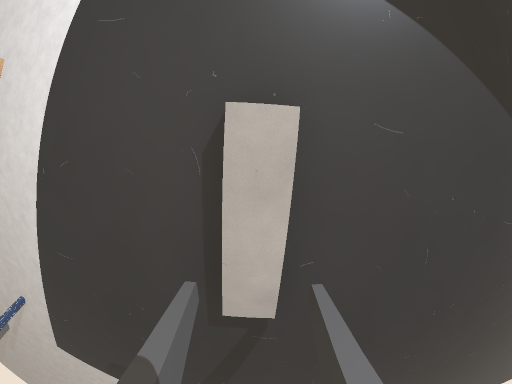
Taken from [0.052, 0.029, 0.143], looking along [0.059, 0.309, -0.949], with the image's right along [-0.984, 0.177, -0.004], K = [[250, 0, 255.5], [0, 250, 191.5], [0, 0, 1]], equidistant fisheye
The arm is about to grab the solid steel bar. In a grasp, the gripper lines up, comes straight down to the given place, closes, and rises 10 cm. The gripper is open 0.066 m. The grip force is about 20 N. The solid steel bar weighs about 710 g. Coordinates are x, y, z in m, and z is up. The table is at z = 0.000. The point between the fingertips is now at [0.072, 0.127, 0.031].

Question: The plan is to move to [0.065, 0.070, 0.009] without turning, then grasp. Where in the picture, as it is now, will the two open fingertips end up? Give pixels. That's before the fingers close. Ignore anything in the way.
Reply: [190, 186] and [306, 188]

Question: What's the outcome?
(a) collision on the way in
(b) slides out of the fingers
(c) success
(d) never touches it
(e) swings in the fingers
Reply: c

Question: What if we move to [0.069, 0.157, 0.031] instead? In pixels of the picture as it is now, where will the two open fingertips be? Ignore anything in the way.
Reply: [215, 323] and [315, 323]

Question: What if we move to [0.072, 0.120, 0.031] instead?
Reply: [194, 281] and [308, 284]

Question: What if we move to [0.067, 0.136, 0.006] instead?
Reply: [215, 276] and [310, 277]

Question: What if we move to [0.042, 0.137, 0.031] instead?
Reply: [251, 297] and [356, 293]

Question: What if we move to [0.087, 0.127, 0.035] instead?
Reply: [172, 297] and [284, 302]
